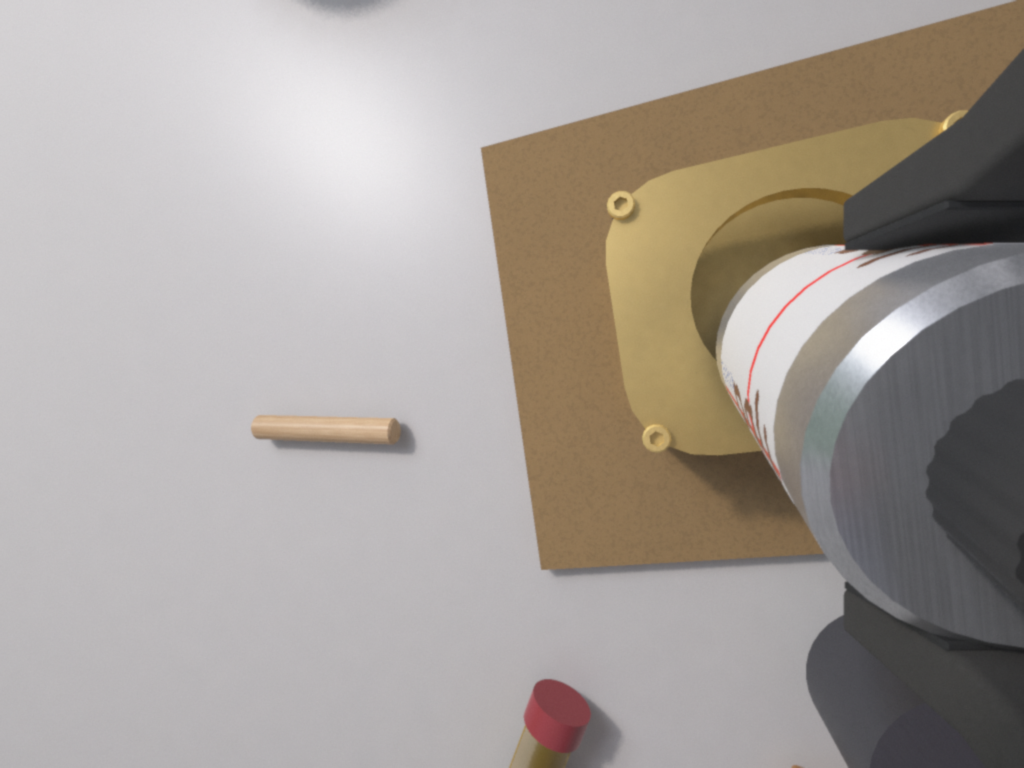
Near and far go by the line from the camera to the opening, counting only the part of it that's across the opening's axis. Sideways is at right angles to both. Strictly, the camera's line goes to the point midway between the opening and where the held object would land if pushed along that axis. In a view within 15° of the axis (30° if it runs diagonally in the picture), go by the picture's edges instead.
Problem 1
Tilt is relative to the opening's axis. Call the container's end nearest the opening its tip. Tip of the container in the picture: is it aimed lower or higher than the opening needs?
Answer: higher
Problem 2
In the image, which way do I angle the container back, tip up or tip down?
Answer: Tip down
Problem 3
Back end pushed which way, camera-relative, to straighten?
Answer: Away from the camera.
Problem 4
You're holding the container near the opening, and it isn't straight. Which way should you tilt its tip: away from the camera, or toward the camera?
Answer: toward
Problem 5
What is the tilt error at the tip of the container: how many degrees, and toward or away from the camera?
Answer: 6° away from the camera
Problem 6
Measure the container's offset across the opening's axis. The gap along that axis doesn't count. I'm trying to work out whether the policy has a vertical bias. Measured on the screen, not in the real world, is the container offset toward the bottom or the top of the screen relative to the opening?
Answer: Bottom
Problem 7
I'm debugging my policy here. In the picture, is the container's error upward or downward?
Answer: Downward
